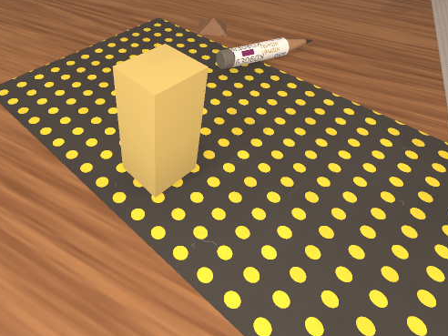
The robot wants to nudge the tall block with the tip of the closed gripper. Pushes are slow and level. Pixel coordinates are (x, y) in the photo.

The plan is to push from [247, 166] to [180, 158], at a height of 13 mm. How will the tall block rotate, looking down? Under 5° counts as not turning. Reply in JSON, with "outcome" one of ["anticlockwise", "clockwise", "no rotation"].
{"outcome": "anticlockwise"}
